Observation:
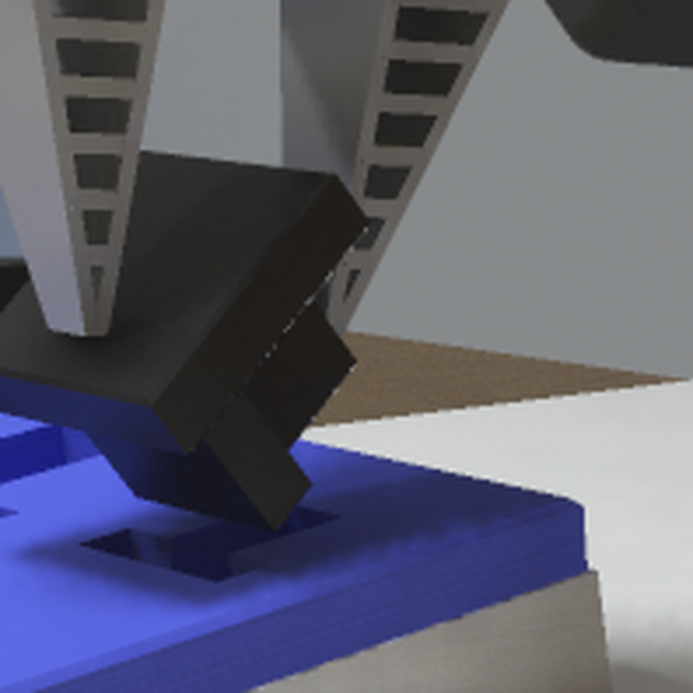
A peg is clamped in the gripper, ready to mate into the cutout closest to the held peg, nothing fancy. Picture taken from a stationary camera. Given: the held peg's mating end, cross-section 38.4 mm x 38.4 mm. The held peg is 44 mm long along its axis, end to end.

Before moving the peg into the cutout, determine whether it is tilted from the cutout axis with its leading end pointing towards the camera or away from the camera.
away
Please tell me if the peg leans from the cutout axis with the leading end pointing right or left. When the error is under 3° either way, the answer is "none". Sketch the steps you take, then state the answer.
Leading end at (269, 437)
30 mm back along its center line: (182, 322)
If it were straight, that would be at (255, 273)
The difference has a component of 76.5 px left
At about 5.72 px/mm, that's 76.5 / 5.72 = 13.4 mm
Its tail end leans asin(13.4 / 30) = 27° that way, so its leading end points right
=> right
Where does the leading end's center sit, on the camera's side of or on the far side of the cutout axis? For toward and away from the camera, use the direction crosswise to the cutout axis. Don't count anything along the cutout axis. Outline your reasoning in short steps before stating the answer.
Leading end at (269, 437), cutout at (230, 535)
Gap along the axis ≈ 15.4 mm
Pushed straight in, it lands at (276, 520)
Its miss has a component of 11.4 px away from the camera
Scale that way ≈ 1.57 px/mm
Offset = 11.4 / 1.57 = 7.3 mm
=> far side
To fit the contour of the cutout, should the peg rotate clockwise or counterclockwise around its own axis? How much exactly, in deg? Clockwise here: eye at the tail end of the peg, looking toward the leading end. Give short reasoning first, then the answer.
Across its leading end, its midline runs from (209, 514) to (327, 362)
Matched to the cutout, that would run from (209, 514) to (327, 362)
So it's rolled about 0°
=> 0°
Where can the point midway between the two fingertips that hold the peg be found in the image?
(198, 332)
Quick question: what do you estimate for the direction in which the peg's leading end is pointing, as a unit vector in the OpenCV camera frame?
[0.53, 0.67, 0.52]
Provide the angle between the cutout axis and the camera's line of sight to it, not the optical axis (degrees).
74
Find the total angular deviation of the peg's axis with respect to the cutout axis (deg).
35
